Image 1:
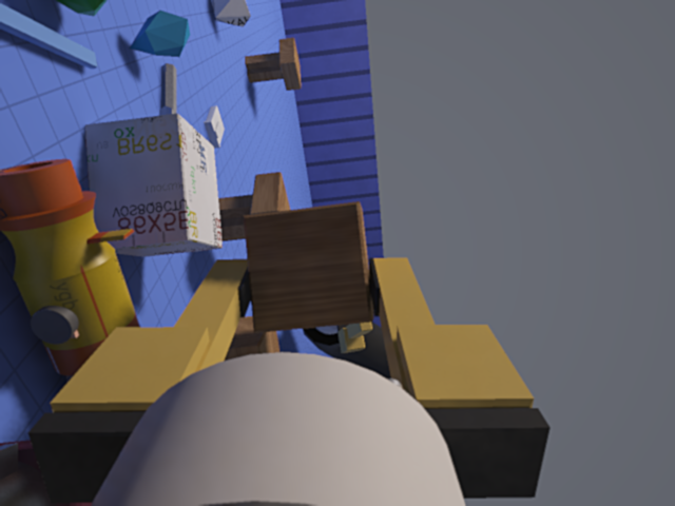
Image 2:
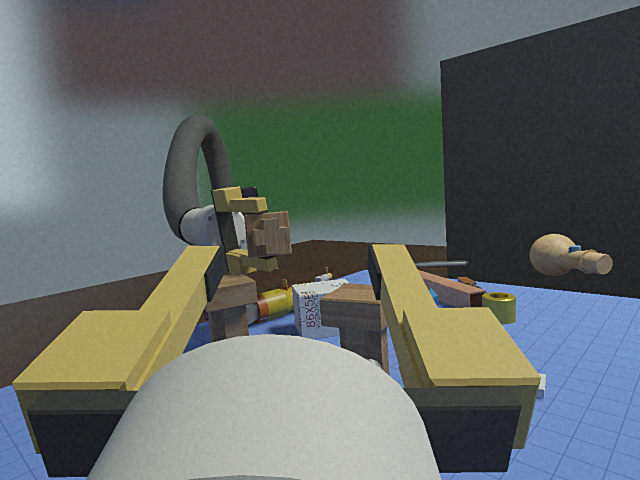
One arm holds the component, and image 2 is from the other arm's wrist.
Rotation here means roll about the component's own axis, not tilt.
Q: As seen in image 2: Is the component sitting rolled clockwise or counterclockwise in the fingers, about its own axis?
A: Clockwise
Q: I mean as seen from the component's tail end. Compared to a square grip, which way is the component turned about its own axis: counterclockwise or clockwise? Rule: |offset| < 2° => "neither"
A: Counterclockwise
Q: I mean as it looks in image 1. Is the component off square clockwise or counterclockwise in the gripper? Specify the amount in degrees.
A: 6° counterclockwise
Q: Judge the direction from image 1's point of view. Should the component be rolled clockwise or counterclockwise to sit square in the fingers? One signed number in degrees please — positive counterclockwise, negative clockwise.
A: -6
